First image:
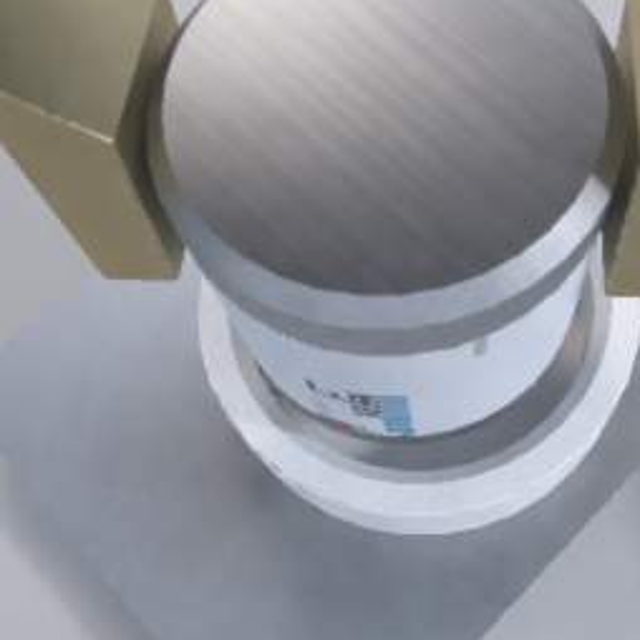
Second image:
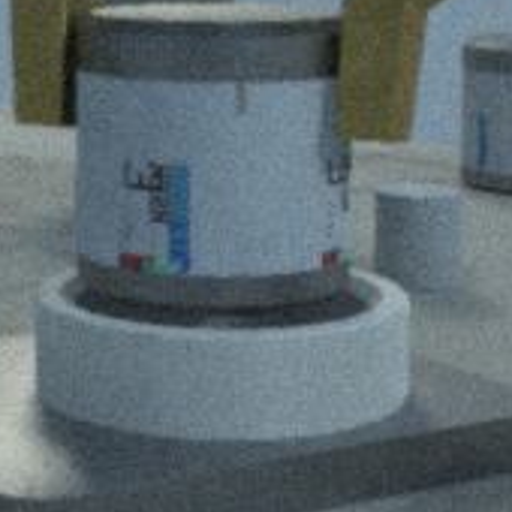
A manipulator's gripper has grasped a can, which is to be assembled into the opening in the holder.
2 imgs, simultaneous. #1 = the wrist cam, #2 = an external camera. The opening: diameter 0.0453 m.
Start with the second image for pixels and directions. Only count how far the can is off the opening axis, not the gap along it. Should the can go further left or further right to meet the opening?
right
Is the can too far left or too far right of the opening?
left
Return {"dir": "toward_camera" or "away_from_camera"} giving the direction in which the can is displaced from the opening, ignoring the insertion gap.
{"dir": "away_from_camera"}
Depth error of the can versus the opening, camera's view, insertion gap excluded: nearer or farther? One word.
farther
